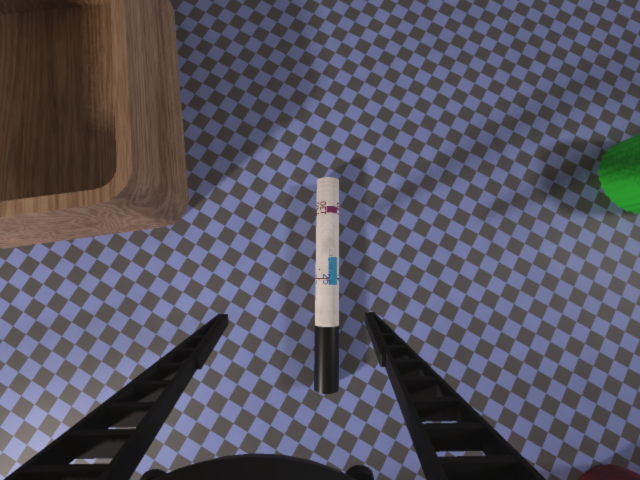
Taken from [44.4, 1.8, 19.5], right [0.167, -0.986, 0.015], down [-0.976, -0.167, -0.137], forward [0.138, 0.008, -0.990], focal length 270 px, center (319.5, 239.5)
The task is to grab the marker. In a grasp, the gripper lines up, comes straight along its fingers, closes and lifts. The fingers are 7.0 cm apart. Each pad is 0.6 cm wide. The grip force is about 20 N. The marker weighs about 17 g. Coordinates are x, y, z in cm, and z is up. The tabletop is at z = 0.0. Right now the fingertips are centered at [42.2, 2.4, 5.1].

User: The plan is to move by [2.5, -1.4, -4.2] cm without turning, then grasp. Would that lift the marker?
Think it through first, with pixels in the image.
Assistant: Open fingertips: [276, 275] and [378, 274]
Their height above the table: 0.9 cm
Way in: clear.
The fingers overlap it by 0.9 cm from their tips.
Width at the pads: 1.5 cm
Once gripped, the pads press on it about 5° from head-on.
Weight: about 17 g
Center of mass: [327, 280]
The pads can hold that.
Answer: Yes.

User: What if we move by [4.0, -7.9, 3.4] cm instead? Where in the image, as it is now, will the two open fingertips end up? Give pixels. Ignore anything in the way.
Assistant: [413, 264] and [582, 262]

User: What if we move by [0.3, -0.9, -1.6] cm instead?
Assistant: [253, 311] and [375, 310]
